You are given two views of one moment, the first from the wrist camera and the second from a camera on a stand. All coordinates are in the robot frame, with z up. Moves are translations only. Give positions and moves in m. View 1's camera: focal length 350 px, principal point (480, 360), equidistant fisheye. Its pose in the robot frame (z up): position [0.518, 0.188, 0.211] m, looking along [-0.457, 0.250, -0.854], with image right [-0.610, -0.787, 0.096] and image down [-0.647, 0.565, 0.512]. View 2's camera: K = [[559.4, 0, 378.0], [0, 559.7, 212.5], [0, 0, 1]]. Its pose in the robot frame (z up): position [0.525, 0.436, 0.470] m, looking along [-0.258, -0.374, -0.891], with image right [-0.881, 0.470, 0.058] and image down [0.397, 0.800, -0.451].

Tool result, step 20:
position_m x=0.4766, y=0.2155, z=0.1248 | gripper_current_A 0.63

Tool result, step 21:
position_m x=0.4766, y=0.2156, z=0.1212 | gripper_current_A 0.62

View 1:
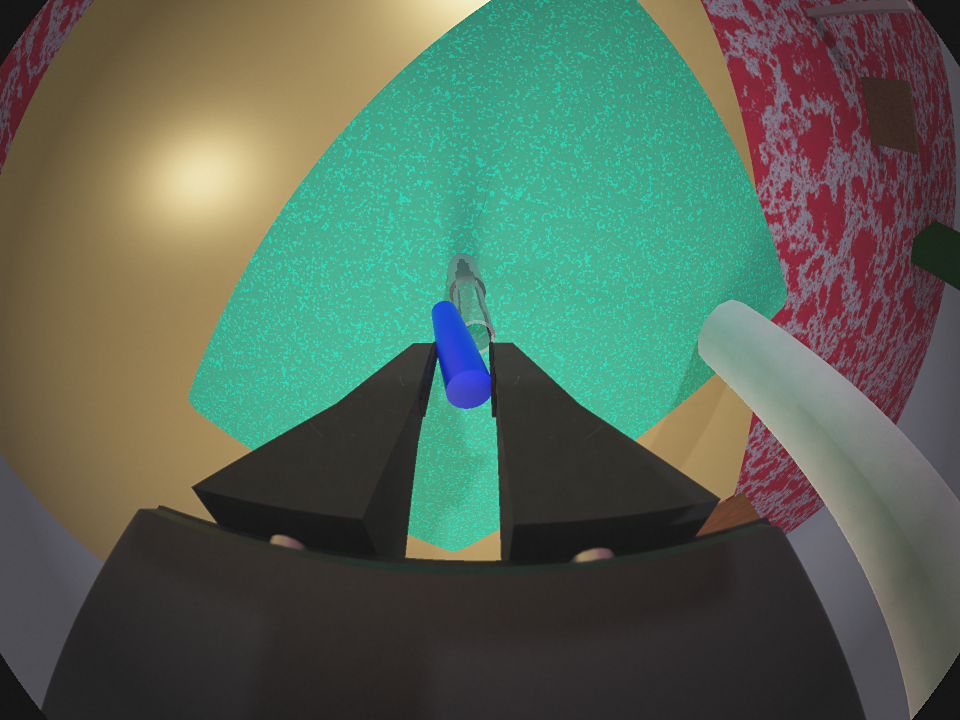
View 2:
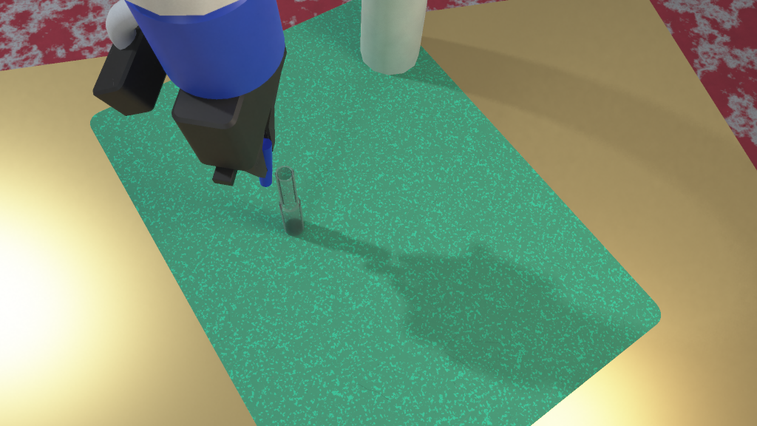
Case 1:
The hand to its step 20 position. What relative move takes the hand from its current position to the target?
x=0.0000, y=-0.0001, z=0.0036
